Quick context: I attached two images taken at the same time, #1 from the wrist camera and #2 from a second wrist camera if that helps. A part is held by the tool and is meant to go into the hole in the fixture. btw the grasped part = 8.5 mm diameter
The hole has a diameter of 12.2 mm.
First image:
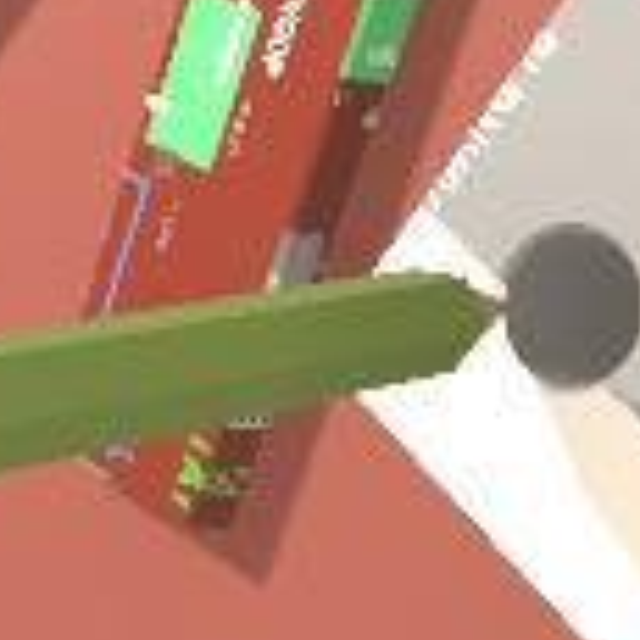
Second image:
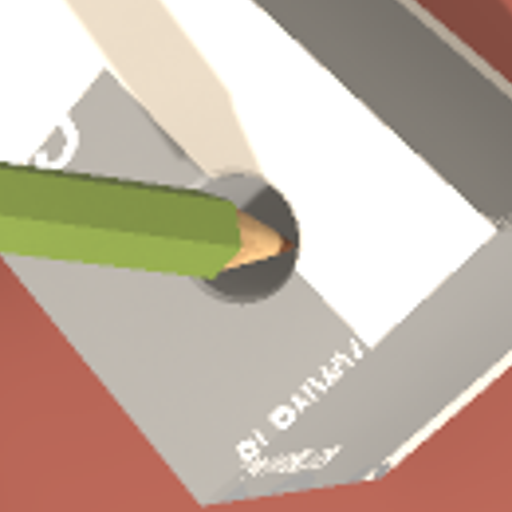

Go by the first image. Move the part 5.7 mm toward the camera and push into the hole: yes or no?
No. Swing the part's rear end 6 degrees up in the image and 10 degrees away from the camera, pivoting on its leading end. Then make that move, and slide it straight in.
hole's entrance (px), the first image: [567, 309]
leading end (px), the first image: [500, 307]
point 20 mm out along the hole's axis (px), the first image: [397, 307]
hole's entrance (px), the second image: [234, 235]
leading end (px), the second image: [289, 245]
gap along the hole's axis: 0.2 mm
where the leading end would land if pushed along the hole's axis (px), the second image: [291, 245]
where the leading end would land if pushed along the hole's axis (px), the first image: [502, 307]
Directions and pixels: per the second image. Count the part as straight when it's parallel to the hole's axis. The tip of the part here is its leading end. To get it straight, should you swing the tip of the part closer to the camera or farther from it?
farther
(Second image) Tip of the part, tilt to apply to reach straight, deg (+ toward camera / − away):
-8°
